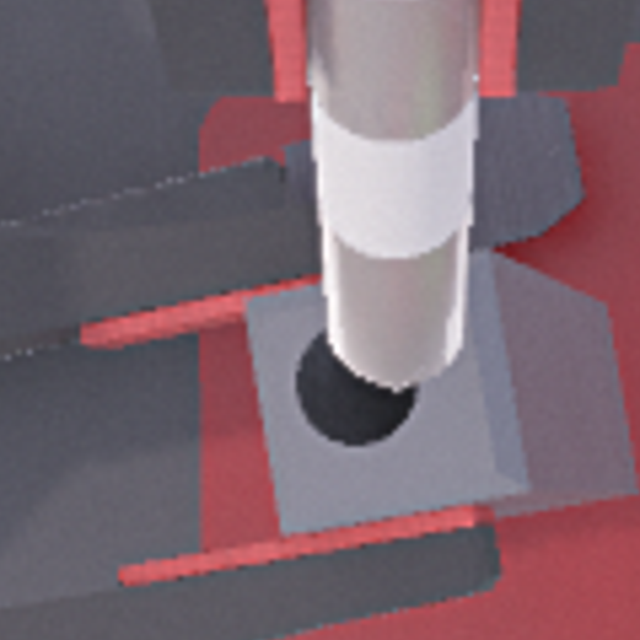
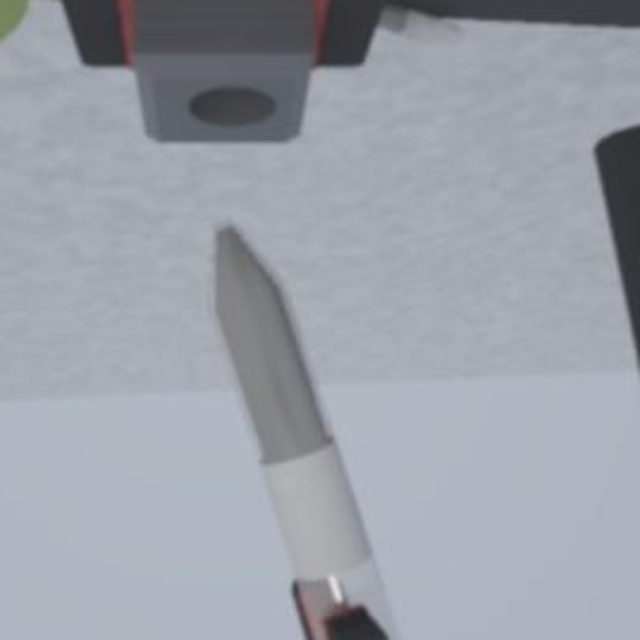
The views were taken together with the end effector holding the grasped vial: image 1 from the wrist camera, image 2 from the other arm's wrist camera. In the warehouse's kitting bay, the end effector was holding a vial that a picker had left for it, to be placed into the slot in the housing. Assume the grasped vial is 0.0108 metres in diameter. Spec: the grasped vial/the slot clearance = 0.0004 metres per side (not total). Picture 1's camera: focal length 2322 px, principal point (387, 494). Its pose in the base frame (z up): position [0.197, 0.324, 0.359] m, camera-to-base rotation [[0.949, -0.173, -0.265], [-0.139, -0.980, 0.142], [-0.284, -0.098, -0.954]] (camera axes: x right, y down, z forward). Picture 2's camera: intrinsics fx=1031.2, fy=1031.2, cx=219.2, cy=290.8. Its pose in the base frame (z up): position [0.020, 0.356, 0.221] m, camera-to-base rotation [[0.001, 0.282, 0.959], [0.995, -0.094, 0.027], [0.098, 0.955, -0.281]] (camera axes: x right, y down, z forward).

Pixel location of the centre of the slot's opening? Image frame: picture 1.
(356, 382)
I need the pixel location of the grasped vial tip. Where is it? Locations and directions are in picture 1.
(396, 374)
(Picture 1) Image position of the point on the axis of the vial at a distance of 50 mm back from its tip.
(393, 51)
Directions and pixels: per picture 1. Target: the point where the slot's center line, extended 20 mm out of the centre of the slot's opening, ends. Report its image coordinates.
(289, 370)
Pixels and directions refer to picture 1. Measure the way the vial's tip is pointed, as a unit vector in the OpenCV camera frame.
[0.01, 0.36, 0.93]
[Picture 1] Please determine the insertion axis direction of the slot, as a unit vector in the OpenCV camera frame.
[0.26, 0.00, 0.96]
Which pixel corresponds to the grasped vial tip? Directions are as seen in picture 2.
(222, 223)
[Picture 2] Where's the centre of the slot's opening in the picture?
(232, 107)
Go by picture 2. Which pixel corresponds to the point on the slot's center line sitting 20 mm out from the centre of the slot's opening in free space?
(233, 254)
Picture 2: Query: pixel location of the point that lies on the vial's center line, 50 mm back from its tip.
(338, 577)
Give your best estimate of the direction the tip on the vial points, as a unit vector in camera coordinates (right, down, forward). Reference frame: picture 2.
[-0.31, -0.95, -0.04]
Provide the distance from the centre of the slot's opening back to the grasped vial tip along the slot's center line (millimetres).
13.3 mm
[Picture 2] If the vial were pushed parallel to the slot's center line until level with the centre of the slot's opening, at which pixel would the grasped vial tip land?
(222, 130)
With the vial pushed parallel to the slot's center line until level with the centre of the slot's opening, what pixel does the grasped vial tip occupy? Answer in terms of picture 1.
(435, 382)
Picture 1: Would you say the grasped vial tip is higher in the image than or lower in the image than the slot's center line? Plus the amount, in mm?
Higher, 1.4 mm
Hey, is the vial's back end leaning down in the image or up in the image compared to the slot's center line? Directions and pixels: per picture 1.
Up
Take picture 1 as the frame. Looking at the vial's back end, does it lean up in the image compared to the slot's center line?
Yes
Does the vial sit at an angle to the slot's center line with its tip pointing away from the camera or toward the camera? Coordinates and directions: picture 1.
Away
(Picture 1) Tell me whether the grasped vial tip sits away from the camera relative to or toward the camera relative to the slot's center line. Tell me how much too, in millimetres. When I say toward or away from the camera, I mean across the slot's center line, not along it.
Toward, 7.2 mm
